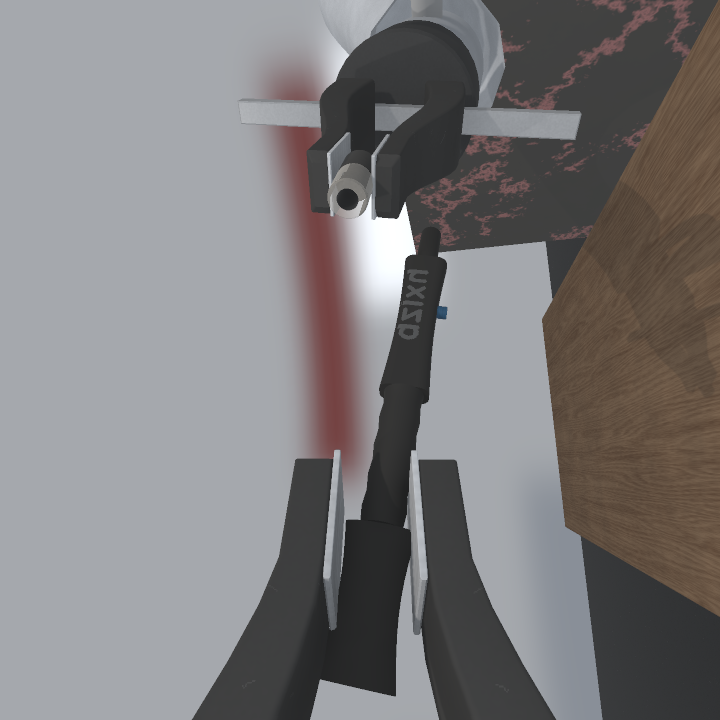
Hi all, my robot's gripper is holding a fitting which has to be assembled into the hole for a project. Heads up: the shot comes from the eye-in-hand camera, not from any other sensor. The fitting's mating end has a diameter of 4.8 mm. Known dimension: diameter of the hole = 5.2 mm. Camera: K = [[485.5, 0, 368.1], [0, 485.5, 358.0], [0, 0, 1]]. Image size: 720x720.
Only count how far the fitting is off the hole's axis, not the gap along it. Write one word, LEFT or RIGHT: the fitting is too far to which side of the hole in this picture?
RIGHT
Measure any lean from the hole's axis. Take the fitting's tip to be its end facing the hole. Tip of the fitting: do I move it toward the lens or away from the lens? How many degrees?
Away from the lens, 18°
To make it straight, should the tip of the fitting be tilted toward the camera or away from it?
The tip should be tilted 18° away from the camera.
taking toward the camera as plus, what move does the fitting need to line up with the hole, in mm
+2.8 mm
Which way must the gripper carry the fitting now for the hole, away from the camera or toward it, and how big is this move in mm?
Toward the camera, 2.8 mm.
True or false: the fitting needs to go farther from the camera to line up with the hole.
False
